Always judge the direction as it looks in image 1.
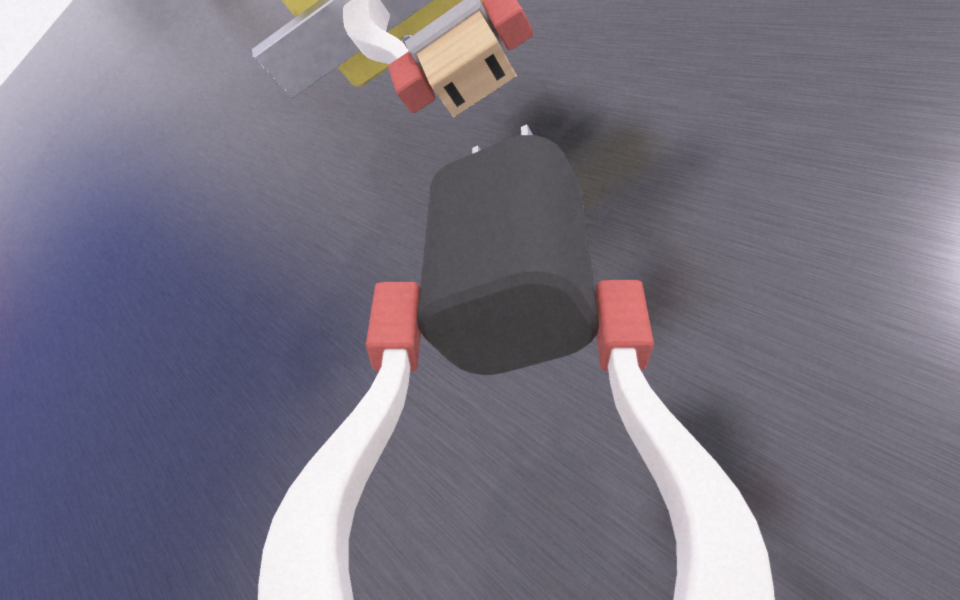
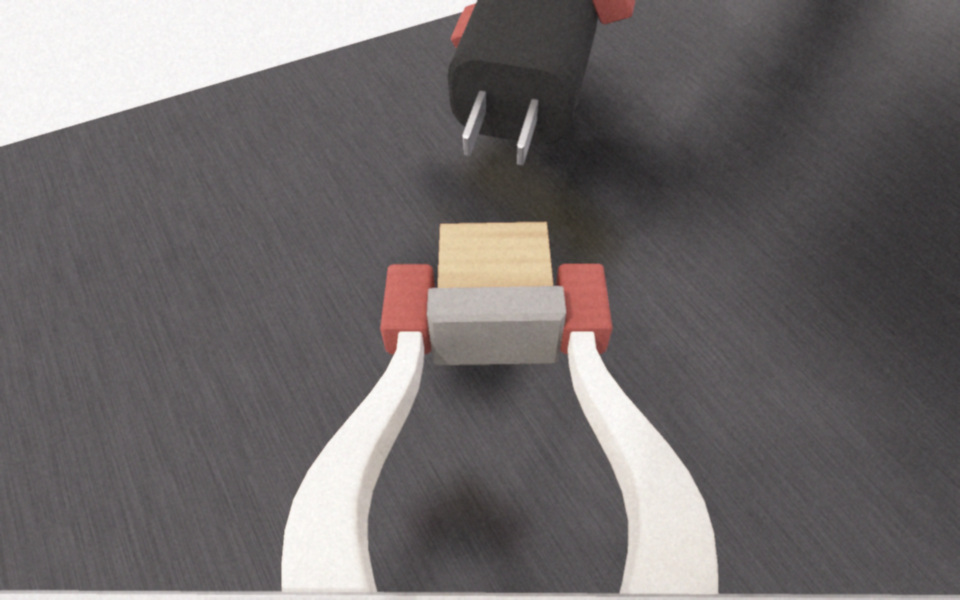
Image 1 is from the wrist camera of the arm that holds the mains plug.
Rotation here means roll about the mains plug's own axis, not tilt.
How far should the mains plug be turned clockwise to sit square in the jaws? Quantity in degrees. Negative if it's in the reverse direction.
26.2
